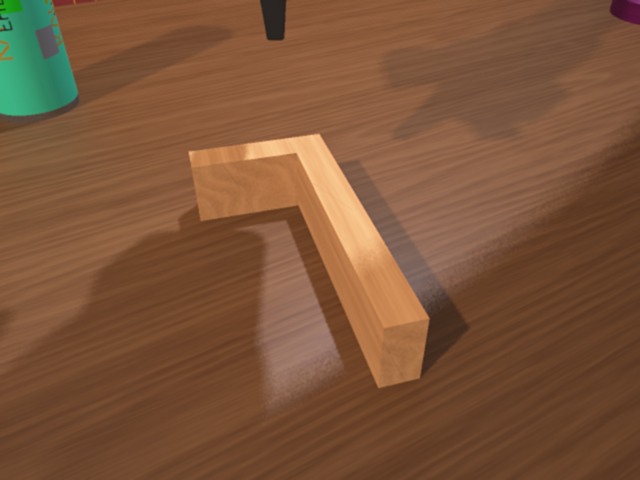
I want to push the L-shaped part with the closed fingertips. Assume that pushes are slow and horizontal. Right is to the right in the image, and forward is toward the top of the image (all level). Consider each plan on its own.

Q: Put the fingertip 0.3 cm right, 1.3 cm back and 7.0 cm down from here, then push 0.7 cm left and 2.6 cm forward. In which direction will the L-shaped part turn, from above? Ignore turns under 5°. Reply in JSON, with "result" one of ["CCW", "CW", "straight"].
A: {"result": "straight"}

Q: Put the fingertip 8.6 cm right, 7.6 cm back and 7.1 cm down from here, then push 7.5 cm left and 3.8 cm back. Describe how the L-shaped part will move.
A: It slides, and turns clockwise by about 25° (seen from above).

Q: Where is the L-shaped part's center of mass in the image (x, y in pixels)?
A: (313, 220)

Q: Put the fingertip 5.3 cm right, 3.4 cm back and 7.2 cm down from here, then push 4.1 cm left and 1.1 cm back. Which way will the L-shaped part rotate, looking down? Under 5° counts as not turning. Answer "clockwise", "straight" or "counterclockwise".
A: clockwise

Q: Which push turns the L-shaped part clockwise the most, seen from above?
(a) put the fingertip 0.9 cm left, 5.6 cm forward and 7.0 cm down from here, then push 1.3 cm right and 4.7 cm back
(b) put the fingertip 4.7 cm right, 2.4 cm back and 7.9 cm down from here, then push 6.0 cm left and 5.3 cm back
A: (b)

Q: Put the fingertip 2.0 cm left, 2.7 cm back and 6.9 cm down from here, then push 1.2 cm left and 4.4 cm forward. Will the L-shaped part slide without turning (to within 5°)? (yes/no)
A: no

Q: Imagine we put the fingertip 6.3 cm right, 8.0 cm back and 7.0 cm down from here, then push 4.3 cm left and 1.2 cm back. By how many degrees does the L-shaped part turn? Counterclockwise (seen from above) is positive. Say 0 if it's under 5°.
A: -20

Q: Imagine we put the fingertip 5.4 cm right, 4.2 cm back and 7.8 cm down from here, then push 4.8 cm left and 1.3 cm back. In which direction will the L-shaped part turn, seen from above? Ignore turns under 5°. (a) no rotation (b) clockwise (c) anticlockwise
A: b
